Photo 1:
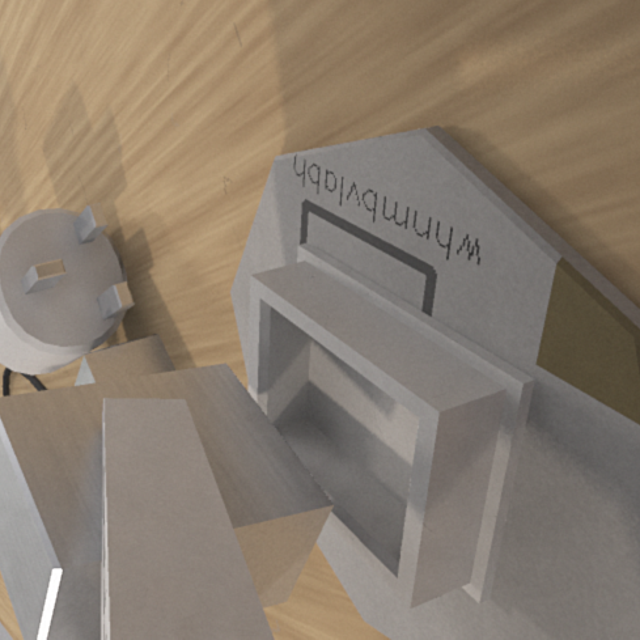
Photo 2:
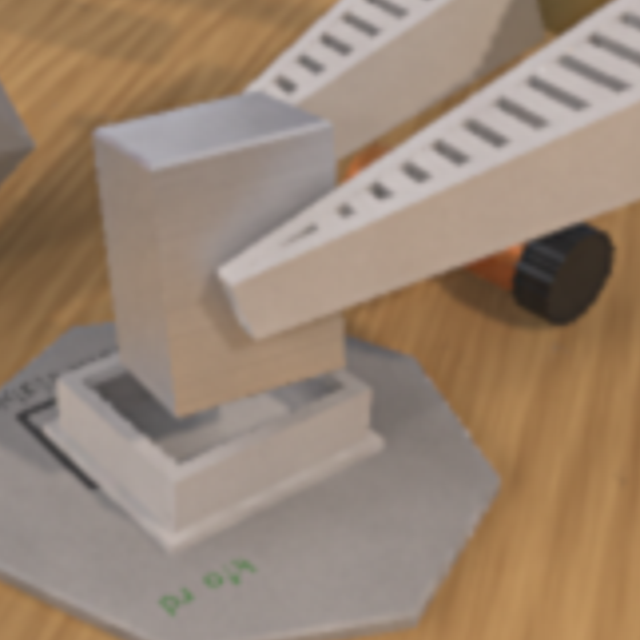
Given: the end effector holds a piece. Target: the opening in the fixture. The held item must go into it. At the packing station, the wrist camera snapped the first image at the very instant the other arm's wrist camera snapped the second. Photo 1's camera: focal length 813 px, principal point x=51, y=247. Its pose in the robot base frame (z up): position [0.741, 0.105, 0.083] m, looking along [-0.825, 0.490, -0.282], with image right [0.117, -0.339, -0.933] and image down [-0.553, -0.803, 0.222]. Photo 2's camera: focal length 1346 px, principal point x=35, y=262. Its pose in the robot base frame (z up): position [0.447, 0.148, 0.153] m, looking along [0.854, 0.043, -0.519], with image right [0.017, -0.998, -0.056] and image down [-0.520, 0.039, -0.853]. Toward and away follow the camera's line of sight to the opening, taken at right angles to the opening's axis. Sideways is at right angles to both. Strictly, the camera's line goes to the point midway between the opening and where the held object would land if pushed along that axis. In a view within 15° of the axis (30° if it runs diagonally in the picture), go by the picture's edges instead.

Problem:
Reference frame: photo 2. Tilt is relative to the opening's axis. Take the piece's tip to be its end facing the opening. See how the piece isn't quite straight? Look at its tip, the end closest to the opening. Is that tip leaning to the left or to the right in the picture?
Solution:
Right

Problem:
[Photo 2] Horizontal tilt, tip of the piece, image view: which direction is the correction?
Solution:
Left

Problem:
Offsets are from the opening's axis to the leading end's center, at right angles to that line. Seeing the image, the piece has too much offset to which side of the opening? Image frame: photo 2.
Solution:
The right

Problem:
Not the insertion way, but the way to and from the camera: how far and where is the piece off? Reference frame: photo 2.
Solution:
8.1 mm too close to the camera

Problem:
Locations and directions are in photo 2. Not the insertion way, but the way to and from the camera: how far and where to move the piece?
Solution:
8.1 mm farther from the camera

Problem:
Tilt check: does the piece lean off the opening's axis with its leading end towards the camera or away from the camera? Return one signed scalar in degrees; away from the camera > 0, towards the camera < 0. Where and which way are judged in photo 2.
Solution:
-8

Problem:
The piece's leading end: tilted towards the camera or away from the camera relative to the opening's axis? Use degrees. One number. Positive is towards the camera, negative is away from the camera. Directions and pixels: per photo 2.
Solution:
8

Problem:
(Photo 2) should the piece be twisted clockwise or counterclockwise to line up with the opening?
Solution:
counterclockwise
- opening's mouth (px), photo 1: x=323, y=428
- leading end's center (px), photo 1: x=258, y=476
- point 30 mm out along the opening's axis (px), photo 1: x=144, y=488
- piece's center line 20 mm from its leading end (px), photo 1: x=143, y=501
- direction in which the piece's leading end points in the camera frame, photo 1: [0.93, -0.08, 0.35]
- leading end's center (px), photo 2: x=229, y=367
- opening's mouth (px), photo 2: x=211, y=383
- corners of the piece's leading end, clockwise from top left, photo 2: x=126, y=365, x=275, y=321, x=339, y=369, x=179, y=418
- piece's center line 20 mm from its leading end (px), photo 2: x=220, y=252
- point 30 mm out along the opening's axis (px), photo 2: x=214, y=228
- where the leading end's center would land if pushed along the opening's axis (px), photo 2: x=228, y=413
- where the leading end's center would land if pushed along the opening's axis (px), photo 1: x=309, y=459

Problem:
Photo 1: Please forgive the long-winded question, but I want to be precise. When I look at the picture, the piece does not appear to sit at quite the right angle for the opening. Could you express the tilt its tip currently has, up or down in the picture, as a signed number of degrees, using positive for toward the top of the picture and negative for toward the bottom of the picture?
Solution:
-6°

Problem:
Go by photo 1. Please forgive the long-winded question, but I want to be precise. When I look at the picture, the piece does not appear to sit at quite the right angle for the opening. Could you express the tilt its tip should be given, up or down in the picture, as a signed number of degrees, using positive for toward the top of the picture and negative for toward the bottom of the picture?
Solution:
+6°
